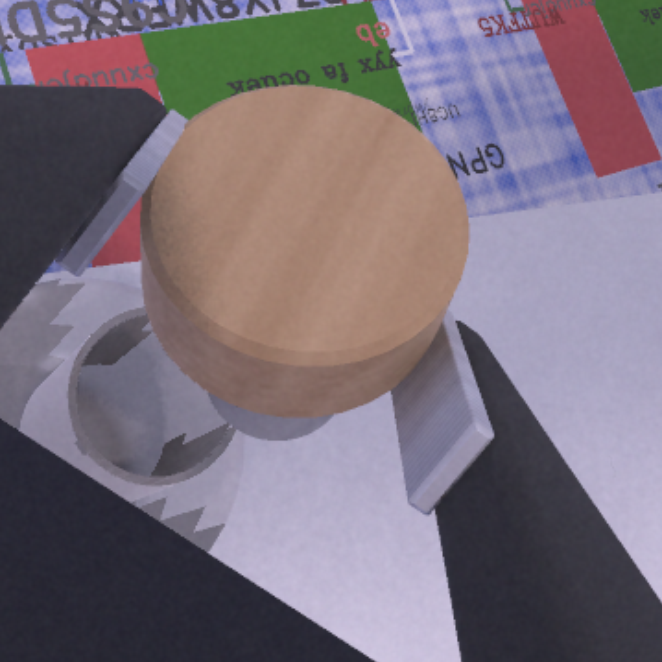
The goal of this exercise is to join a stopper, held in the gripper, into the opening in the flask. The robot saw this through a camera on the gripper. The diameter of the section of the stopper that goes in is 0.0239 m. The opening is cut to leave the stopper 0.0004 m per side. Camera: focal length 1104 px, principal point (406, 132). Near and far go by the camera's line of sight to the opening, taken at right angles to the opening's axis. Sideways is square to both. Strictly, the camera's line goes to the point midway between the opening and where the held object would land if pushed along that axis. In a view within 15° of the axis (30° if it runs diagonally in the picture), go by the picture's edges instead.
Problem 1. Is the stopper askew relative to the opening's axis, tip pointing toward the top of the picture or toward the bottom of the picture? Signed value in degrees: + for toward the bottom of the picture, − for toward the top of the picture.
+19

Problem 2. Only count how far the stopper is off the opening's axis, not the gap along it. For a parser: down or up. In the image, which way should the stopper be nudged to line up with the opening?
up

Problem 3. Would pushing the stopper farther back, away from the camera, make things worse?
Yes

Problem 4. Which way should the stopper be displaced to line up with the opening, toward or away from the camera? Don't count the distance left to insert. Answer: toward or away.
toward

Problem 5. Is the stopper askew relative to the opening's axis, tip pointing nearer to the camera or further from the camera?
further

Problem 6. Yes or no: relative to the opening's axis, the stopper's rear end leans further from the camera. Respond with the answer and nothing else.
no
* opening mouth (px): (158, 393)
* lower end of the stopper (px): (277, 371)
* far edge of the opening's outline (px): (224, 355)
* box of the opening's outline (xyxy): [76, 314, 234, 476]
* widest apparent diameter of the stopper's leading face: 144 px
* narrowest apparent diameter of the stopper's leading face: 133 px
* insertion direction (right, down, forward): [-0.47, 0.38, 0.80]
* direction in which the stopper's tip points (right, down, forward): [-0.18, 0.59, 0.79]
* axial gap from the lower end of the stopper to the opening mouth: 34.8 mm
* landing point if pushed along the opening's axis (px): (193, 417)
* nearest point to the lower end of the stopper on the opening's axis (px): (236, 342)
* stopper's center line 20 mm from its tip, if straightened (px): (342, 336)
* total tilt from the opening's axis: 21 deg
